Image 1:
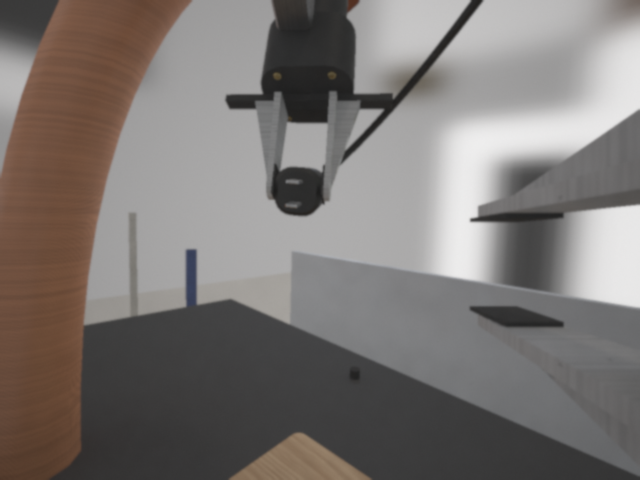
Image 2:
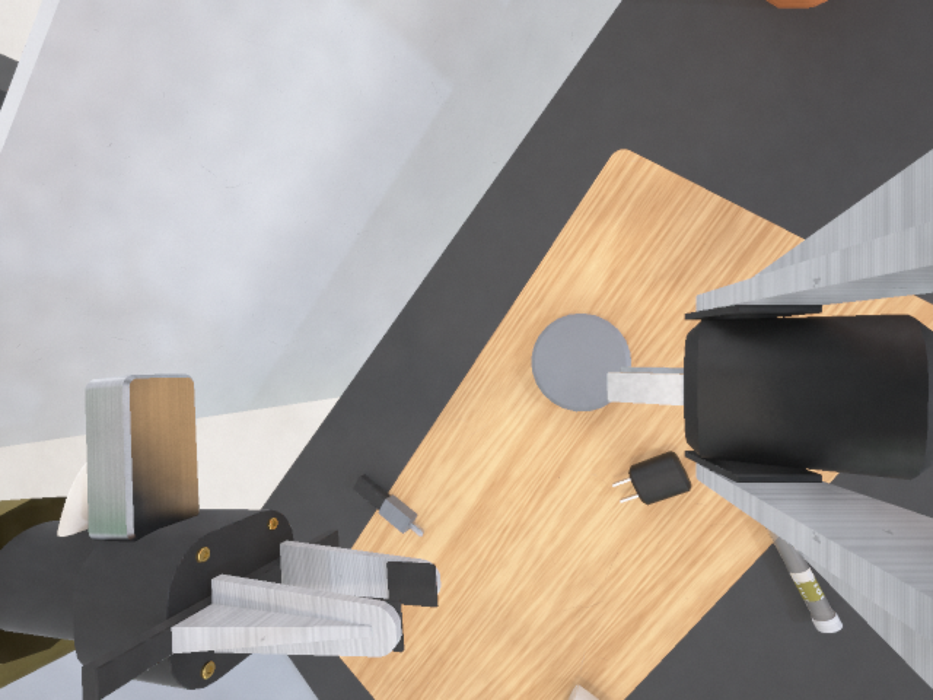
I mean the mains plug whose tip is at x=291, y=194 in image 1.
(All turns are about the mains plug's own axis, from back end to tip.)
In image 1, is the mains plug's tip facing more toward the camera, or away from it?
toward
